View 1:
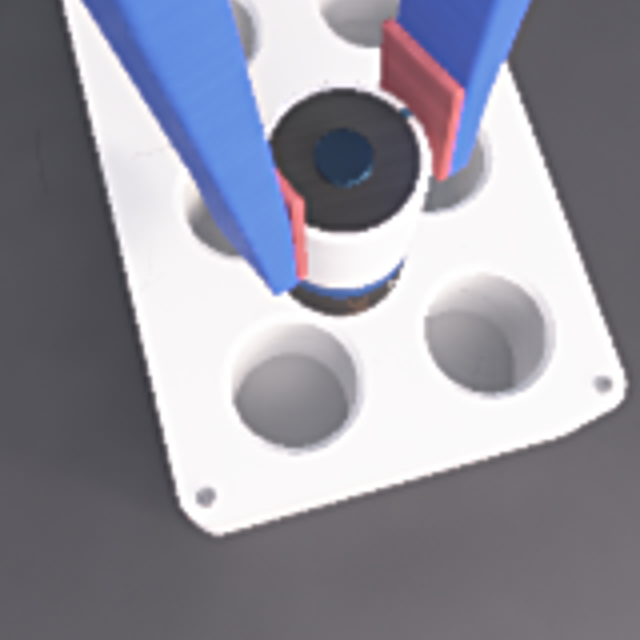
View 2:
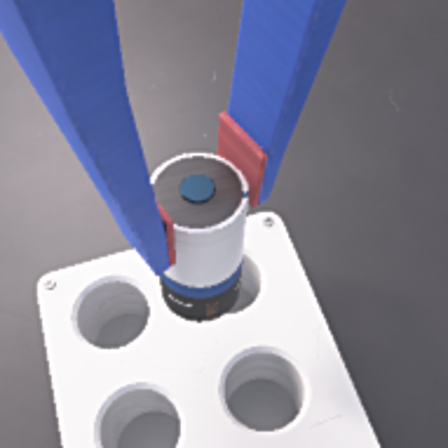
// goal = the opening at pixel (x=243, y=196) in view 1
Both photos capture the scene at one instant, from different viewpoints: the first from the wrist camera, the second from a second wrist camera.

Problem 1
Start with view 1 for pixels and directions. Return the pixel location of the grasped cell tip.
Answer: (338,253)

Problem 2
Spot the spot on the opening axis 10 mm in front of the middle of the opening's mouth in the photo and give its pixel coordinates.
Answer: (242,179)

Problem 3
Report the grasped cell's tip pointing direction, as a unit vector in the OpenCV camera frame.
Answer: [-0.02, 0.27, 0.96]

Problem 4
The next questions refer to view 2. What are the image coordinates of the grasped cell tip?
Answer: (200,287)

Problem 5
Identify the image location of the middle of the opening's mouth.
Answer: (264,389)

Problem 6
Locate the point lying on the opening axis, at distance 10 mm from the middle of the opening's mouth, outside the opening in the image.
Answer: (265,380)

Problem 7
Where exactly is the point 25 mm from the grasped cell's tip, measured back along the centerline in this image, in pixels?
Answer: (199,244)

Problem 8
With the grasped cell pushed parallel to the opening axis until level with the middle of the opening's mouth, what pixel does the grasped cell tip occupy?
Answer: (205,325)

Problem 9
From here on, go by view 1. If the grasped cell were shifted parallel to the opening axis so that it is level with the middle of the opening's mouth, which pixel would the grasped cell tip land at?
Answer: (329,300)

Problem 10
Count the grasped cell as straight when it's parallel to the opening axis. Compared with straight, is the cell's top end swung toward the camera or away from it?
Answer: The top end is swung toward the camera.

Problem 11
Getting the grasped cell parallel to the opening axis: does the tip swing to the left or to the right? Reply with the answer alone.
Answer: Left

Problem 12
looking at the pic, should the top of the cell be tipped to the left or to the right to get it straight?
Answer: right

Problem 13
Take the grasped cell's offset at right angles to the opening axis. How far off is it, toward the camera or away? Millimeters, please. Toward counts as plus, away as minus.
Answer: +24.4 mm

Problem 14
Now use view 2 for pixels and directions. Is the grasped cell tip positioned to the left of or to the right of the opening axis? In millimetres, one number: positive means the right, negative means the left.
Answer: -20.2

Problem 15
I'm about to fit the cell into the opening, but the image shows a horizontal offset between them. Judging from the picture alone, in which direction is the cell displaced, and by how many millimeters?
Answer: Left, 20.2 mm.
